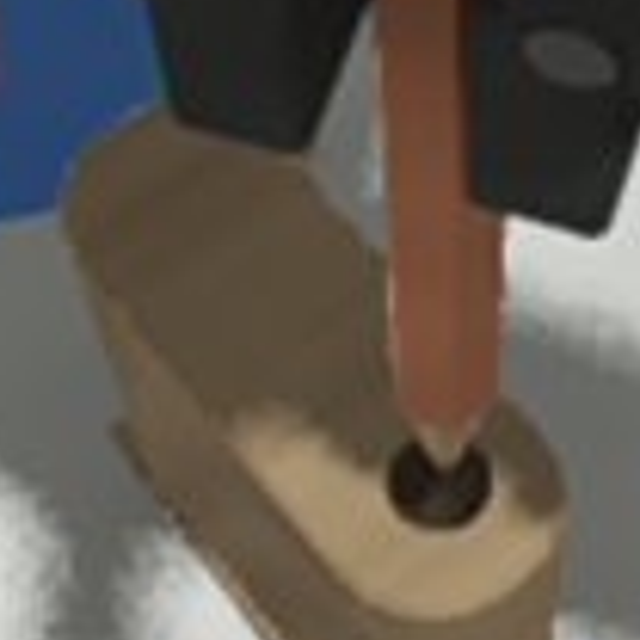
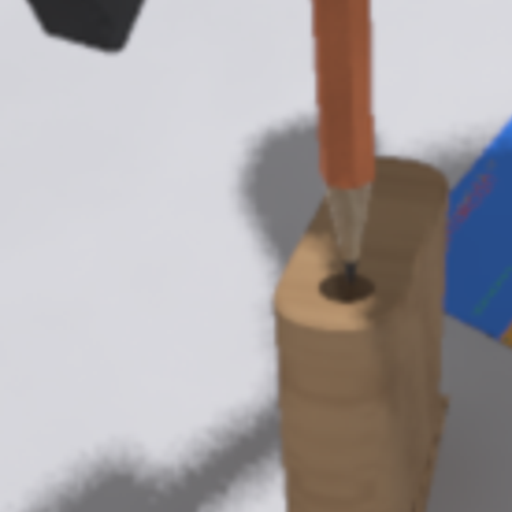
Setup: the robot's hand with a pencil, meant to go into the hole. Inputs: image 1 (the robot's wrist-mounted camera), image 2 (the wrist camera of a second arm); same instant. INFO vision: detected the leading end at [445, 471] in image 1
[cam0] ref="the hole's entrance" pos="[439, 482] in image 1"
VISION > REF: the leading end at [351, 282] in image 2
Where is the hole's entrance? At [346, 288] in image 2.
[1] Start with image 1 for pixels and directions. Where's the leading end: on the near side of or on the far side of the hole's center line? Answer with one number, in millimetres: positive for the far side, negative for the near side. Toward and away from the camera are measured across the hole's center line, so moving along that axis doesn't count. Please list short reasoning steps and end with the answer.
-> Image 1: leading end at [445, 471], hole at [439, 482]
Image 2: leading end at [351, 282], hole at [346, 288]
Let g be the gap along the axis, d the offset away from image 1's camera, and s the offset to the right in image 1
s ≈ 0.6 mm
In image 1 it looks 1.0 mm out along the axis: 0.39 g + 0.92 d = 1.0
In image 2 it looks 1.0 mm out along the axis: 0.84 g + 0.35 d - 0.41 s = 1.0
Solving: g = 1.3 mm, d = 0.6 mm
=> 0.6
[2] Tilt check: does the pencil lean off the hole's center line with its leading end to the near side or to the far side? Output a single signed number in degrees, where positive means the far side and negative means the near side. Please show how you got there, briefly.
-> Leading end at [445, 471]
50 mm back along its center line: [443, 208]
If it were straight, that would be at [429, 182]
The difference has a component of 26.5 px to the near side
At about 12.77 px/mm, that's 26.5 / 12.77 = 2.1 mm
Its tail end leans asin(2.1 / 50) = 2° that way, so its leading end points to the far side
=> 2
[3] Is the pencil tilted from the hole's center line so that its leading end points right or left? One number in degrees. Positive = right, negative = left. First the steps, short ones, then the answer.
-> Leading end at [445, 471]
50 mm back along its center line: [443, 208]
If it were straight, that would be at [429, 182]
The difference has a component of 12.9 px right
At about 14.94 px/mm, that's 12.9 / 14.94 = 0.9 mm
Its tail end leans asin(0.9 / 50) = 1° that way, so its leading end points left
=> -1
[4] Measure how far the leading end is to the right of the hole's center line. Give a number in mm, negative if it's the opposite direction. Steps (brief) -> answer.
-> Leading end at [445, 471], hole at [439, 482]
Gap along the axis ≈ 1.2 mm
Pushed straight in, it lands at [445, 476]
Its miss has a component of 6.6 px right
Scale that way ≈ 11.29 px/mm
Offset = 6.6 / 11.29 = 0.6 mm
=> 0.6
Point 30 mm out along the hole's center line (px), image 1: [429, 330]
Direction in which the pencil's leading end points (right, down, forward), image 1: [0.00, 0.24, 0.97]
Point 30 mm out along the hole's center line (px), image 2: [344, 122]
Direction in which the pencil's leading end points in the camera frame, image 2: [-0.03, 0.73, 0.68]
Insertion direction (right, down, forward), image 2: [-0.05, 0.76, 0.65]
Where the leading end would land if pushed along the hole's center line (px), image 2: [351, 288]
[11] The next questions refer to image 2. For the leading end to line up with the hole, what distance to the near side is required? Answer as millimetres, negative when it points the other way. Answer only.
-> -0.1
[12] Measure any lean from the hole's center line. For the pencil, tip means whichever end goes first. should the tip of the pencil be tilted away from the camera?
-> no
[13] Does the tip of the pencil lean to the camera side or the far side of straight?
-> It leans to the far side, by 2°.
